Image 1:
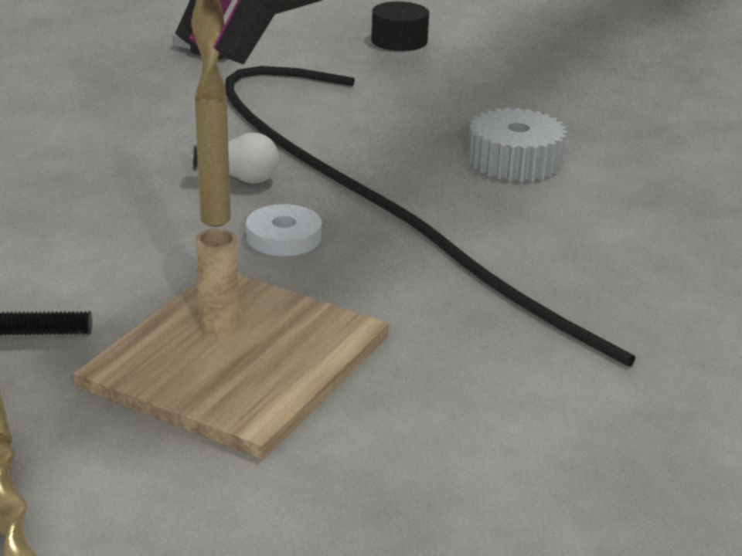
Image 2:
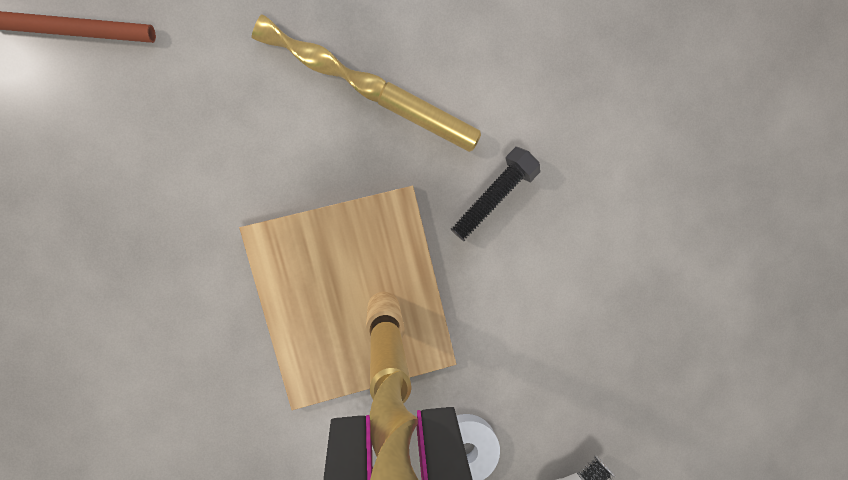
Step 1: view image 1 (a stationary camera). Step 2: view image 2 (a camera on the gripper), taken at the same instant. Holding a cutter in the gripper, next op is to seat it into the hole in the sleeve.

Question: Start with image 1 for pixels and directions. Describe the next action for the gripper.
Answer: It's lined up and straight, so push it straight in.
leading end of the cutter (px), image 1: [215, 220]
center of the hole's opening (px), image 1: [216, 238]
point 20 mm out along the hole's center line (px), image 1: [214, 192]
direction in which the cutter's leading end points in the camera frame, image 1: [-0.03, 0.86, 0.51]
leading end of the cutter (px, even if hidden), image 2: [385, 335]
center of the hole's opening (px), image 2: [385, 330]
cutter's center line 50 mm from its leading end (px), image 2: [390, 387]
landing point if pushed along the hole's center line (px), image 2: [385, 330]
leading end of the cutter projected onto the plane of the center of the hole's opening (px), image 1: [216, 238]
